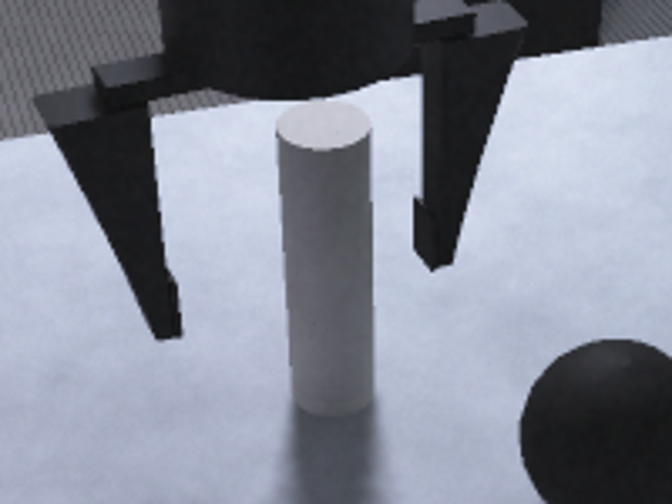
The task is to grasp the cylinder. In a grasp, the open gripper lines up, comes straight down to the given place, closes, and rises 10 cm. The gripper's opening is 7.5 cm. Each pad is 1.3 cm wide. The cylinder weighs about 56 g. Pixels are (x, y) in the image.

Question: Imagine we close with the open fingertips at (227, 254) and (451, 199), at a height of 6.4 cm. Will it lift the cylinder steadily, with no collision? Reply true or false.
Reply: true
